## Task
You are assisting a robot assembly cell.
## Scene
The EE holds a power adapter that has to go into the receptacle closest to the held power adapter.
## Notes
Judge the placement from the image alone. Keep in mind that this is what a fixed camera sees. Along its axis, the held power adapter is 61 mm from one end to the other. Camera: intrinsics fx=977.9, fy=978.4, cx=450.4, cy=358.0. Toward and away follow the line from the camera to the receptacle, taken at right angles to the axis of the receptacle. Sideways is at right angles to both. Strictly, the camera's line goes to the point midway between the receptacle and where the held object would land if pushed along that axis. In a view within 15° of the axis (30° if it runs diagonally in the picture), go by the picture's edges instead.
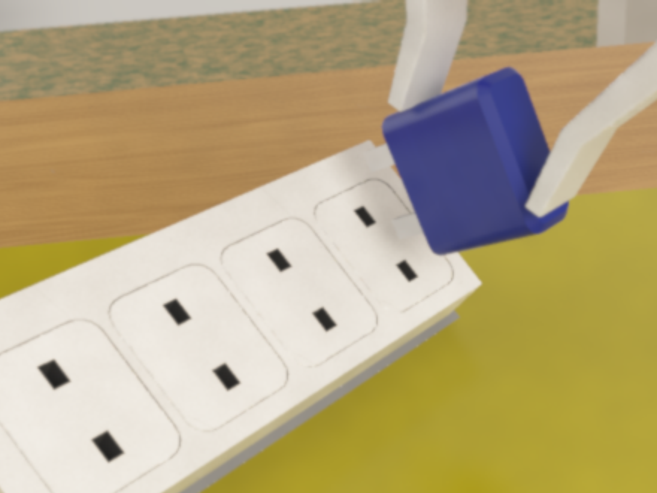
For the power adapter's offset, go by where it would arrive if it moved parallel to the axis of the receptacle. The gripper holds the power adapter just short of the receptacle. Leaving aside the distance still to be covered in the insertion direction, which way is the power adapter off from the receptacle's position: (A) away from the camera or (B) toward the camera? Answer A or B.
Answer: A

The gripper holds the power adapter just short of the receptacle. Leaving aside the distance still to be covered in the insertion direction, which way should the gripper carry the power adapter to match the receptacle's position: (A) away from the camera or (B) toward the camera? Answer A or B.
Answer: B

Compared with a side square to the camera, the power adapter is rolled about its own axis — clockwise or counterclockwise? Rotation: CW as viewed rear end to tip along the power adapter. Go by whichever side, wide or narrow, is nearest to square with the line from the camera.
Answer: counterclockwise

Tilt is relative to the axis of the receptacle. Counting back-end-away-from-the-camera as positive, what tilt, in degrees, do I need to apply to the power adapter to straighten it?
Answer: 9 degrees

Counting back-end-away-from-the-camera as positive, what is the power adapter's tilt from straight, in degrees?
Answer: -9 degrees

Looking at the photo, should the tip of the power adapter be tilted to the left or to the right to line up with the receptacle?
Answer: To the right.

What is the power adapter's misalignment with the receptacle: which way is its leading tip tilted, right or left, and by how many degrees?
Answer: Left, 21 degrees

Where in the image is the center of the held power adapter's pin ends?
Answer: [384, 194]

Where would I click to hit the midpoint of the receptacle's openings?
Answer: [385, 243]

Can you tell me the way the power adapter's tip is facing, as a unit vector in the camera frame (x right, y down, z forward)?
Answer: [-0.67, 0.07, 0.73]

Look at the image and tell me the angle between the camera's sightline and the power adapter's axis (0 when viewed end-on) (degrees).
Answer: 41

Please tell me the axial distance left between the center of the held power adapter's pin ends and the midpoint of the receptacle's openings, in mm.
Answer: 13.8

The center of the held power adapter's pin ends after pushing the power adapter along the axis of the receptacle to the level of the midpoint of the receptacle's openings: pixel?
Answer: [365, 218]

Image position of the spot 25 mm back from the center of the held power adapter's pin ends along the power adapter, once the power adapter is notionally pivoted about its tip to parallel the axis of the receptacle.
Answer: [423, 146]
